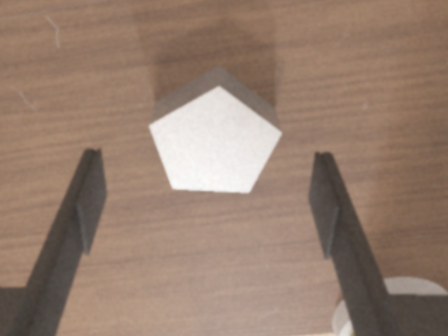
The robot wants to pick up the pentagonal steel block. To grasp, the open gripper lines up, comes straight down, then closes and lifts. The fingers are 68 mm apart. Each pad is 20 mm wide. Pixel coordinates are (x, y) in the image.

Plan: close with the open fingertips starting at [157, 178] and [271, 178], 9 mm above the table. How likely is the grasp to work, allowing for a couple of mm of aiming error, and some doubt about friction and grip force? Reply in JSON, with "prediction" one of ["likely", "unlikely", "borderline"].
{"prediction": "borderline"}
